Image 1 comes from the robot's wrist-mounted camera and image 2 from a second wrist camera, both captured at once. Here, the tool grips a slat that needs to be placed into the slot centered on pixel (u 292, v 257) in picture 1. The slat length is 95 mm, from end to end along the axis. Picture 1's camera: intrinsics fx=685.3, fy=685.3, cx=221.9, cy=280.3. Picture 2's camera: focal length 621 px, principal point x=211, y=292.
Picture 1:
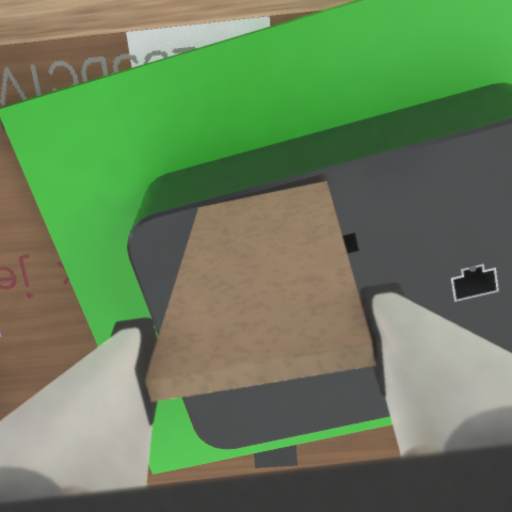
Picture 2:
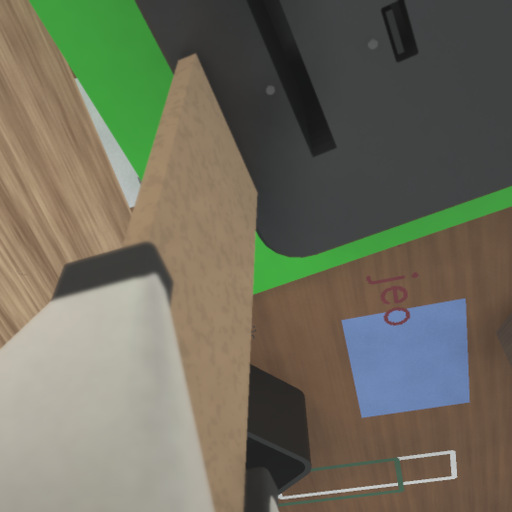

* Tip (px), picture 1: x=263, y=201
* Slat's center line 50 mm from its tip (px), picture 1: x=261, y=267
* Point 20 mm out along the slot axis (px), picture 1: x=297, y=287
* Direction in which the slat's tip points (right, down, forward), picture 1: [0.06, -0.40, 0.91]
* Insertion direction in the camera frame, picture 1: [0.03, -0.44, 0.90]
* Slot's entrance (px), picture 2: x=294, y=78
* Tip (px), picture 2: x=220, y=130
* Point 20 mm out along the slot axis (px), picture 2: x=300, y=116
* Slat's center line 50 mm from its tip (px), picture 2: x=201, y=266
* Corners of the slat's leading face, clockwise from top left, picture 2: x=178, y=60, x=195, y=53, x=257, y=192, x=241, y=197
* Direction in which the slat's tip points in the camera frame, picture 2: [0.08, -0.67, 0.74]
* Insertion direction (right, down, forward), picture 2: [0.04, -0.64, 0.77]
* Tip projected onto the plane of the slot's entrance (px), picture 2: x=220, y=129
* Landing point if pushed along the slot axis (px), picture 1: x=263, y=200

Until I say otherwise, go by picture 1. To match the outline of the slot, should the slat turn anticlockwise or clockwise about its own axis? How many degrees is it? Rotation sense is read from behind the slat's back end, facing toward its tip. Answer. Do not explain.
Anticlockwise, 3 deg

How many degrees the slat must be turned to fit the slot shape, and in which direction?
3° counterclockwise

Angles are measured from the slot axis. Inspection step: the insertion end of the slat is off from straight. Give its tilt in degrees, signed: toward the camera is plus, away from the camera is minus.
-3°

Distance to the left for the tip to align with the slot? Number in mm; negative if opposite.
-6

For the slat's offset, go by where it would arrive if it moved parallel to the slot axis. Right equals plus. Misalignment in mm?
-6 mm

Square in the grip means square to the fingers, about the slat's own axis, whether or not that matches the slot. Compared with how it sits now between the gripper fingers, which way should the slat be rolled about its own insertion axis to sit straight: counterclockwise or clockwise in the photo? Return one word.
clockwise

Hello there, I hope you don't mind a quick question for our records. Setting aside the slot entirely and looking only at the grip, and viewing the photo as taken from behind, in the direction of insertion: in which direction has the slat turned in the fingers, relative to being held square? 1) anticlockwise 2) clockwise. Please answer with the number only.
1

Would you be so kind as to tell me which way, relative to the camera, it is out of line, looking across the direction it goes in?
Toward the camera

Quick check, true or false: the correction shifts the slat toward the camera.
False
